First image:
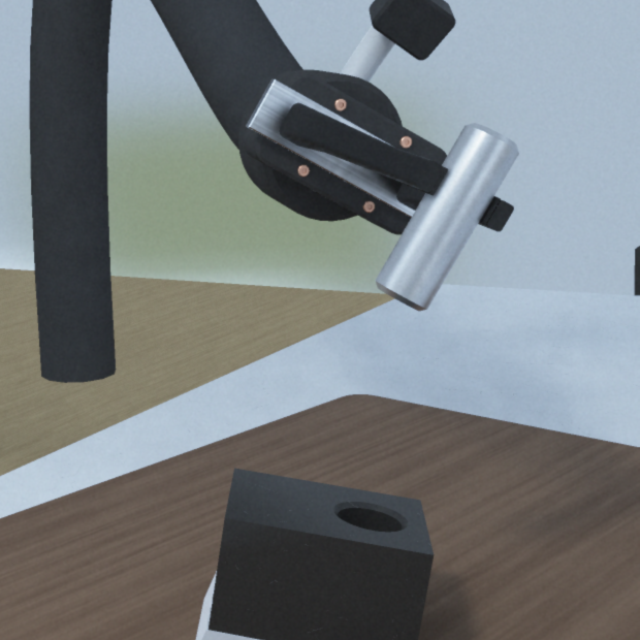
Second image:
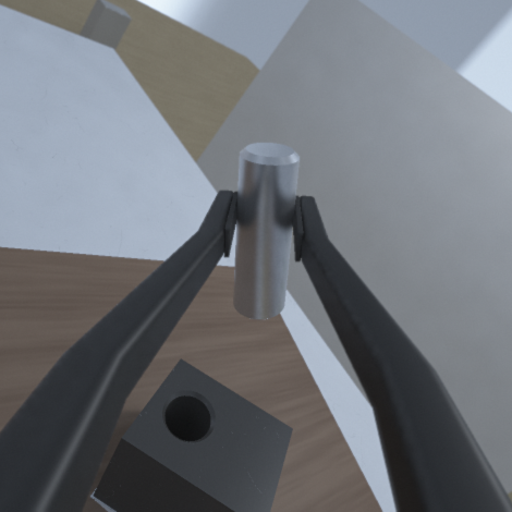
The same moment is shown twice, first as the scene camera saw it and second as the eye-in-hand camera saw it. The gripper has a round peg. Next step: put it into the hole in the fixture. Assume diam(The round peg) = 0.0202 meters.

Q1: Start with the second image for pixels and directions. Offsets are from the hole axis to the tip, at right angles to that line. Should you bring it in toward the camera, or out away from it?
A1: Out away from it
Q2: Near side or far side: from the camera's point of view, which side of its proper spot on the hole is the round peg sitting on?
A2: Near side
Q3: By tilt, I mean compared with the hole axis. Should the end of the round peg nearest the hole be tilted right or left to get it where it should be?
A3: left
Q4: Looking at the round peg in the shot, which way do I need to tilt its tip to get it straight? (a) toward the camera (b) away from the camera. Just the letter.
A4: a
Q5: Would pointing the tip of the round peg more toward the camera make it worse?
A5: No
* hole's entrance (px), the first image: (370, 516)
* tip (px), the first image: (398, 299)
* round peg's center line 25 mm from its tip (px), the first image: (435, 236)
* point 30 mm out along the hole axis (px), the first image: (384, 435)
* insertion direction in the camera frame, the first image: [-0.12, 0.97, 0.20]
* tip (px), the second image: (258, 305)
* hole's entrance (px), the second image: (189, 415)
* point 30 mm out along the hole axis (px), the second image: (214, 371)
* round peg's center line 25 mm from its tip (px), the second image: (262, 250)
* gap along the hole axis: 76.7 mm
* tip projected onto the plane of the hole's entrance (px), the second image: (187, 430)
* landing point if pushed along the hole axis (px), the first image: (362, 507)
